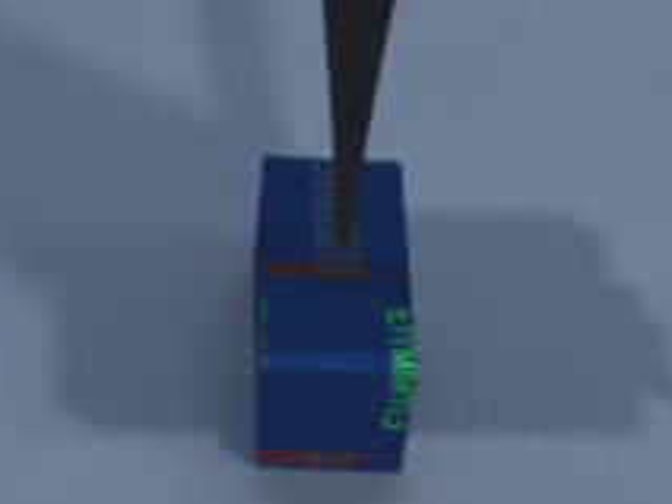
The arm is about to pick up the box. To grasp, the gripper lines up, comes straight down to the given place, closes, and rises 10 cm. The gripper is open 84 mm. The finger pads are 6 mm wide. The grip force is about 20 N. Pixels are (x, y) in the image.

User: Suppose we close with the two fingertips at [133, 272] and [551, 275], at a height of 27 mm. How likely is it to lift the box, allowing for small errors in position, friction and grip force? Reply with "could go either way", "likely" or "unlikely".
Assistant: could go either way
